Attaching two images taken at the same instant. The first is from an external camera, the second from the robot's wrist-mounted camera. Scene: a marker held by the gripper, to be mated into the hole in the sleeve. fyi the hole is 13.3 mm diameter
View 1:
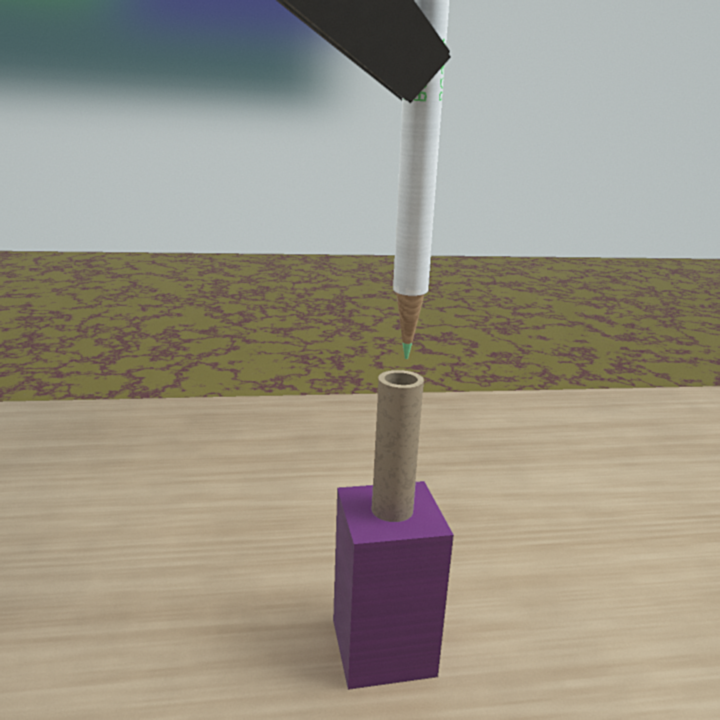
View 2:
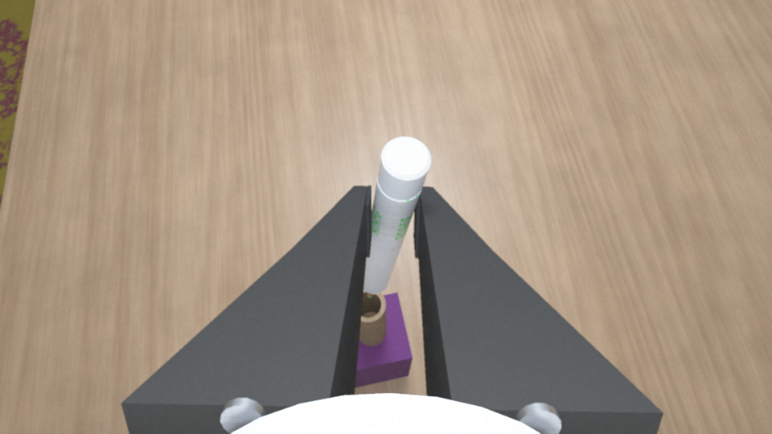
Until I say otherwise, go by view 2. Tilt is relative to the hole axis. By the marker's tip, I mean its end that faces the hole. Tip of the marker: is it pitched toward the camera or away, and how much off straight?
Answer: Away, 2°
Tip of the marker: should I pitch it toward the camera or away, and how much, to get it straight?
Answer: Toward, 2°
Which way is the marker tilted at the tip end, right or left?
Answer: Left
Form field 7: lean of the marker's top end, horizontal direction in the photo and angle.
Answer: Right, 6°
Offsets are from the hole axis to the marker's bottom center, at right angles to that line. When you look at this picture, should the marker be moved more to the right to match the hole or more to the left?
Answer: left
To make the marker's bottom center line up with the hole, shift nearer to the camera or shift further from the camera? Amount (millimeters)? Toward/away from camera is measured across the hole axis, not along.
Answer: 1.2 mm nearer
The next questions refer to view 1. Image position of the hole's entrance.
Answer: (401, 378)
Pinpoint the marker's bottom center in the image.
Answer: (406, 358)
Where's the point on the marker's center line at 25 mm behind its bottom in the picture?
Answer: (409, 298)
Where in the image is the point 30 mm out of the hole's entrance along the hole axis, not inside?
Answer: (406, 305)
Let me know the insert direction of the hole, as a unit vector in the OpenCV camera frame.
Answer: [-0.04, 0.93, 0.35]
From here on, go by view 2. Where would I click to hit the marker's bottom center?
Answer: (369, 296)
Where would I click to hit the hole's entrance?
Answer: (368, 304)
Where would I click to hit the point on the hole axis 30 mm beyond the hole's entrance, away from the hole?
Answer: (365, 287)
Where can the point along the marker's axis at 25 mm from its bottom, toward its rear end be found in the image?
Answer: (373, 282)
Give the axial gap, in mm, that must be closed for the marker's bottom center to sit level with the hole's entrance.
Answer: 9.1 mm
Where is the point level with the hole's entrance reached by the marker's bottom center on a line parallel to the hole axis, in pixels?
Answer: (370, 301)
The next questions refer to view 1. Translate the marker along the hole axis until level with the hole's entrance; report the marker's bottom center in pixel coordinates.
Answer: (404, 379)
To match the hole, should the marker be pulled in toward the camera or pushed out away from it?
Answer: Pushed out
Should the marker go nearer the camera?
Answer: No
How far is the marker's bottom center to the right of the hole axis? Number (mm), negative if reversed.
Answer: 1.5
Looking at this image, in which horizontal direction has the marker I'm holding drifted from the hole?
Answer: To the right.
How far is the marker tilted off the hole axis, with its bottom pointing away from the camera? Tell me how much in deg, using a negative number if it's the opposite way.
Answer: 6
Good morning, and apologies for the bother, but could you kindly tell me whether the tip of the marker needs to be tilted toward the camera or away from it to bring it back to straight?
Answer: Toward
